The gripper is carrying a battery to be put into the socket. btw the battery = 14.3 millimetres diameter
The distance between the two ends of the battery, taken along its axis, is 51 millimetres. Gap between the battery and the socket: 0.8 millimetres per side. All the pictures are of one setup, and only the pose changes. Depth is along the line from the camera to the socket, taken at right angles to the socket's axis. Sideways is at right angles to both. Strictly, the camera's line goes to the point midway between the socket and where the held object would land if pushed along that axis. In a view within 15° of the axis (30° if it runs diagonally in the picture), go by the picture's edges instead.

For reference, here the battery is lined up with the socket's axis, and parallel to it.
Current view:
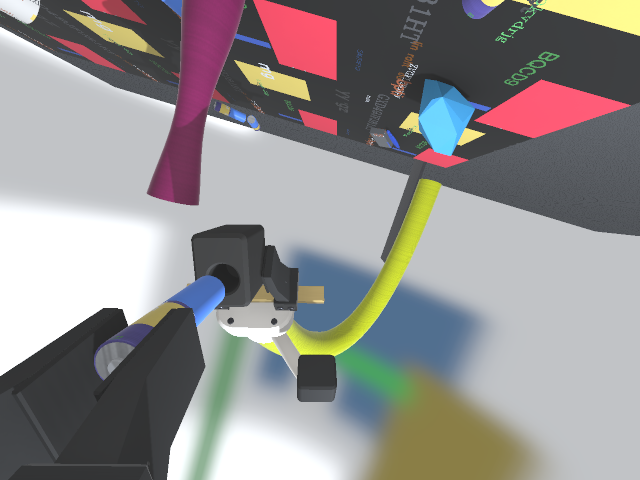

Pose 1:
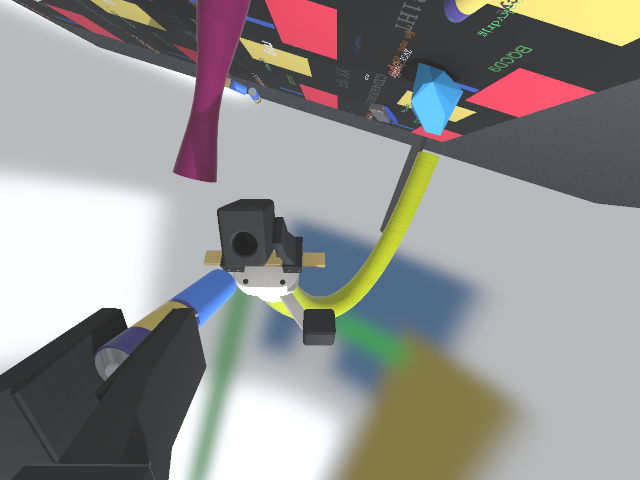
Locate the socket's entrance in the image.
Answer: x=243, y=244
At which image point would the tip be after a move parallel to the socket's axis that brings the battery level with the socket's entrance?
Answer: x=251, y=248
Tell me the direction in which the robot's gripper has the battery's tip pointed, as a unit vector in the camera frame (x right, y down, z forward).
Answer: [0.15, -0.27, 0.95]

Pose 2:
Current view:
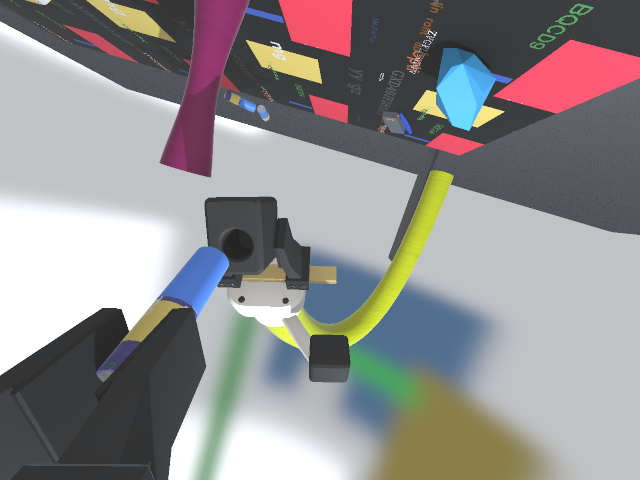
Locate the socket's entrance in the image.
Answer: x=236, y=245
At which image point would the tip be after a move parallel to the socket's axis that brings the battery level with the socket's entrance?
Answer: x=230, y=249
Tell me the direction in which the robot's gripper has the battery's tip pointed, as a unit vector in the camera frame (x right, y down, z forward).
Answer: [0.12, -0.59, 0.80]

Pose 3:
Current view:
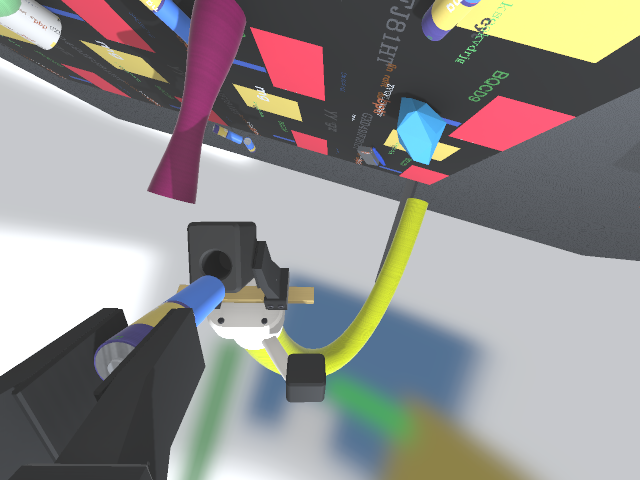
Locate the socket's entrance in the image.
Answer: x=215, y=265
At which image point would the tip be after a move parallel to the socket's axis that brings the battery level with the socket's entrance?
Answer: x=227, y=278
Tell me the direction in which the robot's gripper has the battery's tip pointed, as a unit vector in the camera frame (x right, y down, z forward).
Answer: [0.01, -0.18, 0.98]

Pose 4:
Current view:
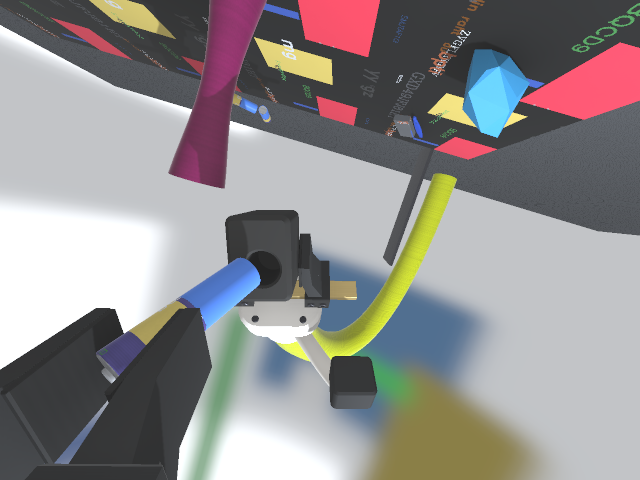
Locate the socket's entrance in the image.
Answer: x=261, y=269
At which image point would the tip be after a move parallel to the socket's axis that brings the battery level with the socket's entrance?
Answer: x=251, y=268
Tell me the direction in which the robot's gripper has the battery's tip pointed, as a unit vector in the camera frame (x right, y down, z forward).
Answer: [0.49, -0.44, 0.75]

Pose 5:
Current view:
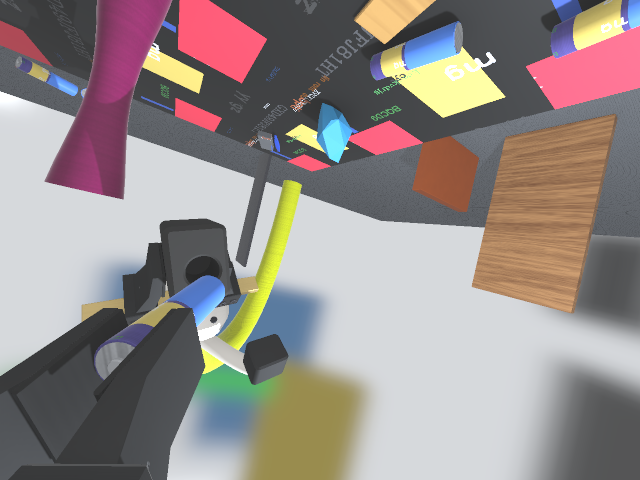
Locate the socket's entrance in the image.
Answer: x=203, y=271
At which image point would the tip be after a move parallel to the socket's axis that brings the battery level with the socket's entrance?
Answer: x=203, y=280
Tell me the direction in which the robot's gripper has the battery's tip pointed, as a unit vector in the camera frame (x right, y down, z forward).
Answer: [0.01, -0.18, 0.98]

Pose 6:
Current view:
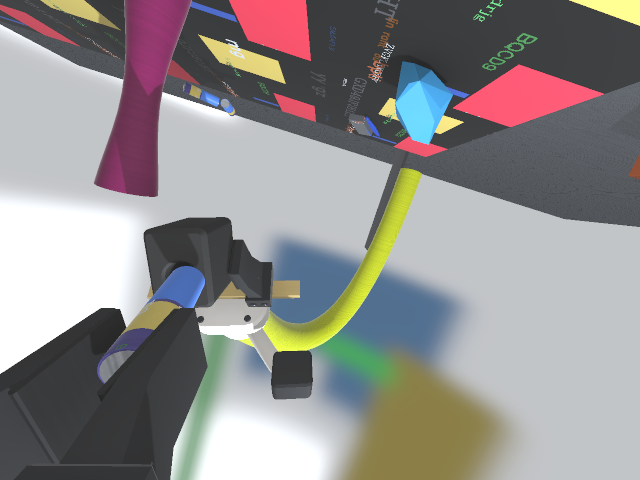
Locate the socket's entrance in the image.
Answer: x=181, y=278
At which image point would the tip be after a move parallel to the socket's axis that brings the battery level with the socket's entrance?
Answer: x=193, y=275
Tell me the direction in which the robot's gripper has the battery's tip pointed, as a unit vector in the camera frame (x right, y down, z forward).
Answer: [-0.20, -0.31, 0.93]

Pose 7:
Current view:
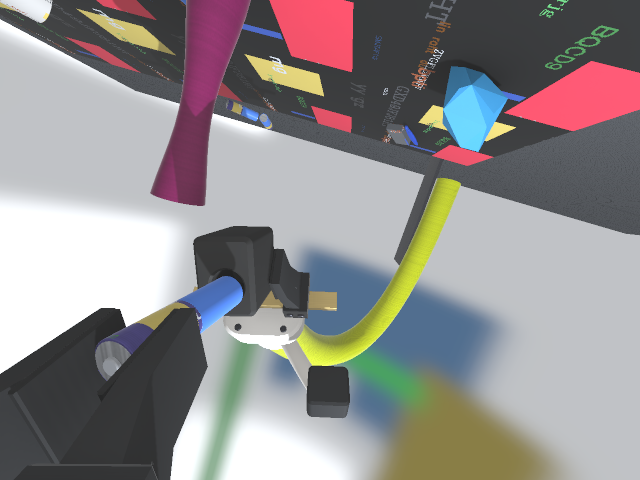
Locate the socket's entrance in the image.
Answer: x=226, y=286
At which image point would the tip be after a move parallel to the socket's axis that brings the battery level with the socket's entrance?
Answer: x=233, y=287
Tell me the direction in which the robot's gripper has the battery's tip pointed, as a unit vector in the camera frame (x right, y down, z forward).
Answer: [0.22, -0.18, 0.96]
